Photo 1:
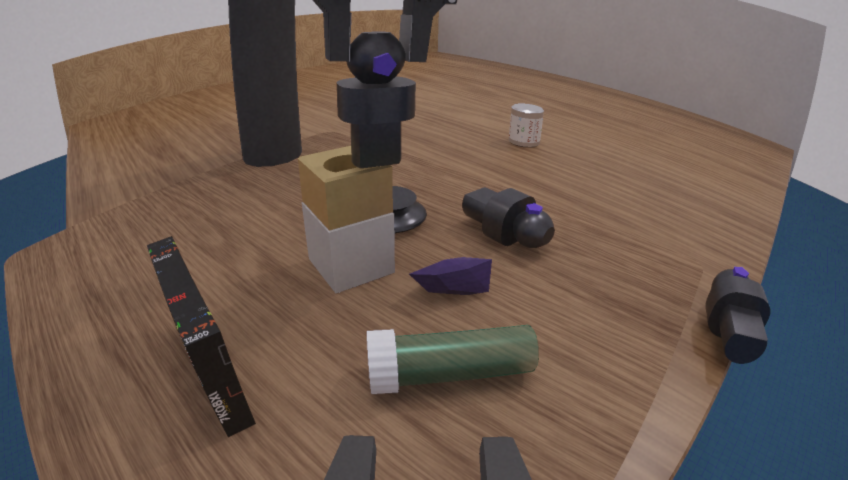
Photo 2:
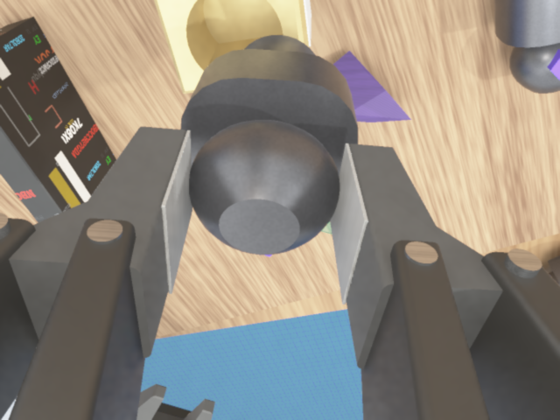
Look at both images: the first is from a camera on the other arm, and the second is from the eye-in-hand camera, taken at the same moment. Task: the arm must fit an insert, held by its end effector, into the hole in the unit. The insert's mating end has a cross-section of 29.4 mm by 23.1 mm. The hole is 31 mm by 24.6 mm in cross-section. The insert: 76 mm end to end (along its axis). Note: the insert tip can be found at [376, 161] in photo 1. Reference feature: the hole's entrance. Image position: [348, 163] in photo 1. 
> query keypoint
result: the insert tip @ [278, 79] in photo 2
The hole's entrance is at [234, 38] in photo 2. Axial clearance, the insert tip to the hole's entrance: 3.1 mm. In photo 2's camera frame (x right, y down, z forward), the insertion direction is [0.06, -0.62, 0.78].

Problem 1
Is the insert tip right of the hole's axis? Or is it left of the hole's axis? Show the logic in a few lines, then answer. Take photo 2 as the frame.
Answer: Tip at [278, 79], hole at [234, 38]
Gap along the axis ≈ 3.1 mm
Pushed straight in, it lands at [278, 76]
Its miss has a component of 52.7 px right
Scale that way ≈ 3.11 px/mm
Offset = 52.7 / 3.11 = 16.9 mm
Final answer: right

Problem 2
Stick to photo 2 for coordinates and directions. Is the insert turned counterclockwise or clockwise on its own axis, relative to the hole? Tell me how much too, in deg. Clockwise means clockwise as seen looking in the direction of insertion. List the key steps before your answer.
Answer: Across its tip, its midline runs from [235, 77] to [320, 82]
Matched to the hole, that would run from [236, 85] to [320, 73]
So it's rolled about 12° clockwise
Final answer: 12° clockwise

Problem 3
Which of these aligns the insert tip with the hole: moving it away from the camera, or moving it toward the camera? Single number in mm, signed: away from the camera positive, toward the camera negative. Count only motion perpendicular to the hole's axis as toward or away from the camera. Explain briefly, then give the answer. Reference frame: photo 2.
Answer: Photo 2: tip at [278, 79], hole at [234, 38]
Photo 1: tip at [376, 161], hole at [348, 163]
Let g be the gap along the axis, d the offset away from photo 2's camera, and s the offset to the right in photo 2
s ≈ 16.9 mm
In photo 2 it looks 5.1 mm out along the axis: 0.33 g + 0.93 d - 0.16 s = 5.1
In photo 1 it looks 0.0 mm out along the axis: 0.93 g - 0.36 d - 0.02 s = 0.0
Solving: g = 3.2 mm, d = 7.3 mm
Final answer: -7.3

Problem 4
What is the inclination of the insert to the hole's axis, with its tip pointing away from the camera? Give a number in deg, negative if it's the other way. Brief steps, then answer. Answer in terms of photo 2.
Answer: If it were straight, the insert would be seen about 22° from end-on
It's seen about 22° from end-on
Its back end leans 22 - 22 = 0°
Final answer: 0

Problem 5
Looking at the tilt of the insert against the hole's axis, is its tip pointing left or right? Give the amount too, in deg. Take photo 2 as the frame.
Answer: 1° left

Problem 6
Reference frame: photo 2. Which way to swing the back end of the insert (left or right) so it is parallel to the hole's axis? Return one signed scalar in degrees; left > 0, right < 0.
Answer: 1
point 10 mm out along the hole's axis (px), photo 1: [347, 147]
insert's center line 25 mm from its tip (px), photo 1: [375, 121]
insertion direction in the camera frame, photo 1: [-0.02, 0.85, 0.52]
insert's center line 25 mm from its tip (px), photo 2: [273, 113]
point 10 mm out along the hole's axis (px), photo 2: [229, 49]
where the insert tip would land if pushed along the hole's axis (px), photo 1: [376, 166]
